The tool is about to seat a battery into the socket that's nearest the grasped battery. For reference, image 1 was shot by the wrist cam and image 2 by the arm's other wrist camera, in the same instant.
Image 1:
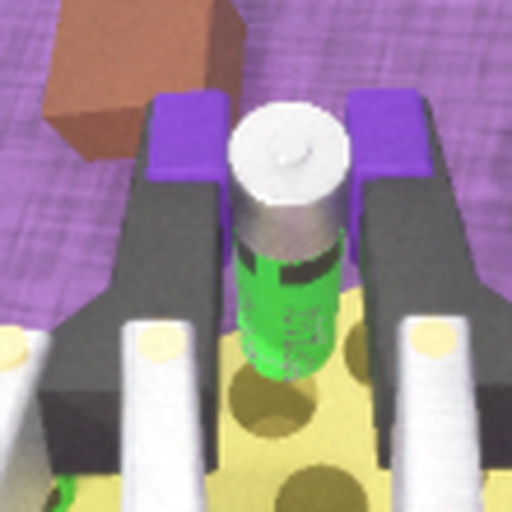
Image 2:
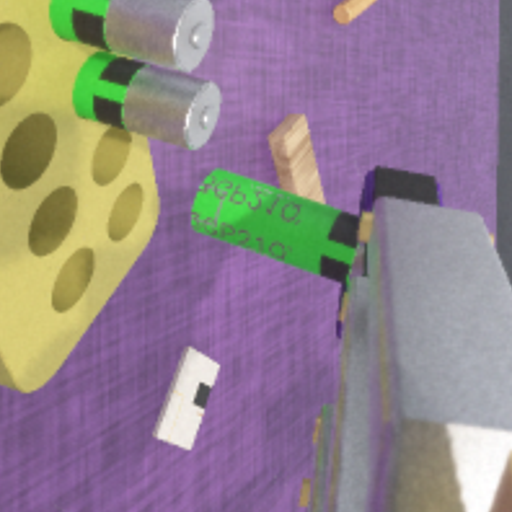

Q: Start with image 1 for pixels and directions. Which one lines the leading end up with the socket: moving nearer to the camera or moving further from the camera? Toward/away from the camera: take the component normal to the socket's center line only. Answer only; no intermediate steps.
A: Further
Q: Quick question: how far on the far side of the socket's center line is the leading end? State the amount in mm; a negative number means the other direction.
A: -2.1
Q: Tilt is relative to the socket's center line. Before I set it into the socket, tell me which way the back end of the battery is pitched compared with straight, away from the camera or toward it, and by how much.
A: Toward the camera by 2°
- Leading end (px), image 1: (287, 335)
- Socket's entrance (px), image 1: (273, 395)
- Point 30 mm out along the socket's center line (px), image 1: (268, 306)
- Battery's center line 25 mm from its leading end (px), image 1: (288, 254)
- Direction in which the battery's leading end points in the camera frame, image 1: [0.00, 0.59, 0.81]
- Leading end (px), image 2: (207, 199)
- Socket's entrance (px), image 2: (112, 153)
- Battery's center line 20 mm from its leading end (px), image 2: (291, 228)
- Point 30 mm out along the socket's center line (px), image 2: (235, 191)
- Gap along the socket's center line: 24.7 mm
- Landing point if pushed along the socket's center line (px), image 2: (106, 168)
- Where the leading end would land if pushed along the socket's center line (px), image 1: (290, 407)
